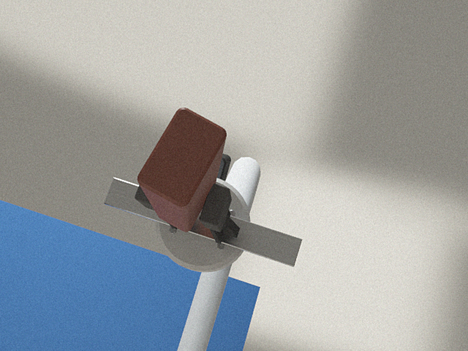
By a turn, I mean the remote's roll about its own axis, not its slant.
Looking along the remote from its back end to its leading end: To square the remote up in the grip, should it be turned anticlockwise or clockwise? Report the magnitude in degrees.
10° clockwise

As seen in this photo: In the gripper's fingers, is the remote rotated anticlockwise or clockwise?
Clockwise

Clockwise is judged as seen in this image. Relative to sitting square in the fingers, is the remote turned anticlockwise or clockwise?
Clockwise
